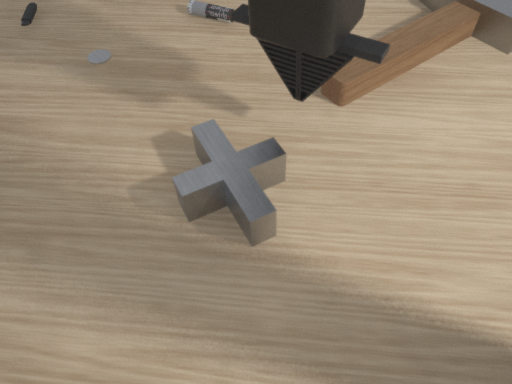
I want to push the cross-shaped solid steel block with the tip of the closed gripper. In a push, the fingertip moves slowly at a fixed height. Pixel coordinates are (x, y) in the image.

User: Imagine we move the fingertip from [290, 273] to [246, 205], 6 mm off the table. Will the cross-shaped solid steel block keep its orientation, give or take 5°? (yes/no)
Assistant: yes
